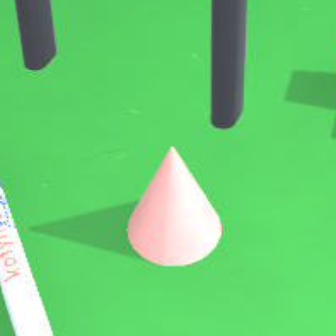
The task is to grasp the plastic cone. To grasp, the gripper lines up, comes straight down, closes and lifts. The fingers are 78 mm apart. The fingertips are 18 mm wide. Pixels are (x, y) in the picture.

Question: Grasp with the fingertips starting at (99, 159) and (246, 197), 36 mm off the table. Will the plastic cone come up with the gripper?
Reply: Yes.
